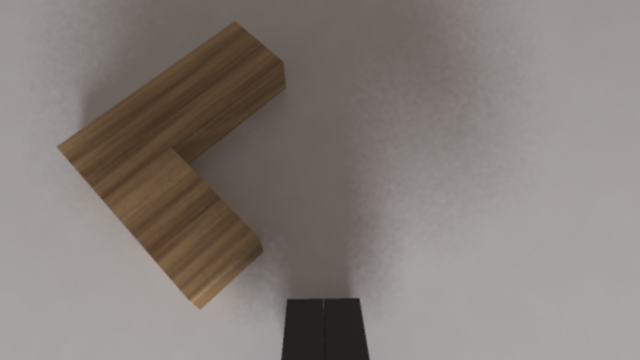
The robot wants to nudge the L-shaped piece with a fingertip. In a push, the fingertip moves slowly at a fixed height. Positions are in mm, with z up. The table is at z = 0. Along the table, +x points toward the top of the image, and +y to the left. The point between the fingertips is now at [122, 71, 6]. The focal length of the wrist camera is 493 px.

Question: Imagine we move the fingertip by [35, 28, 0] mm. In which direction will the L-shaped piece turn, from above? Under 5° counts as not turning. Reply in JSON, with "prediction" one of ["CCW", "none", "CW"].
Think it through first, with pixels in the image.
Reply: The push goes from [323, 326] to [229, 206].
In the image, it goes mostly up.
The center of mass is at [182, 152].
The push's line passes through the center of mass.
Pushing up, through the center of mass, slides it with almost no turn.
Answer: {"prediction": "none"}
